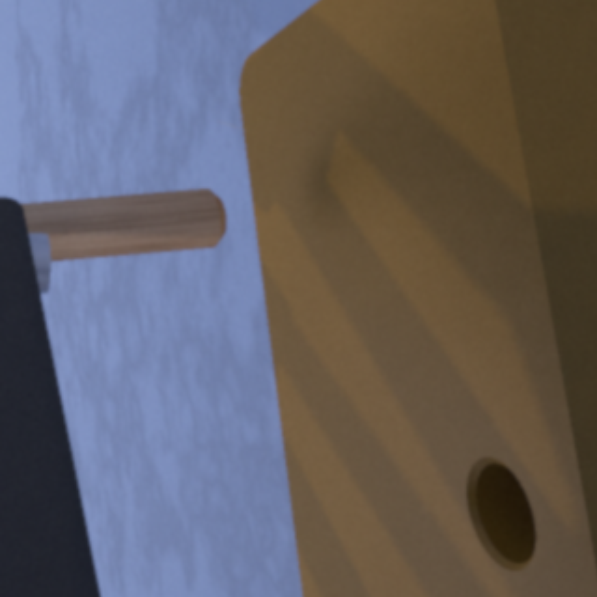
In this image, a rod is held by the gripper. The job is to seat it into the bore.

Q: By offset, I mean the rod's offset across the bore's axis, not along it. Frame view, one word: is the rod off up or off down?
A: up
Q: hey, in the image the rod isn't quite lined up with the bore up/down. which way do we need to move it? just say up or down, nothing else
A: down
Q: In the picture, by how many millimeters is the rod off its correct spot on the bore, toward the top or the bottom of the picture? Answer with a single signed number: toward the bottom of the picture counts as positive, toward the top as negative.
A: -30 mm
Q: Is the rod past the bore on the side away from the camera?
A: Yes
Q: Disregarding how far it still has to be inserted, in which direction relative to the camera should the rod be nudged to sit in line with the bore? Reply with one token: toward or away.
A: toward
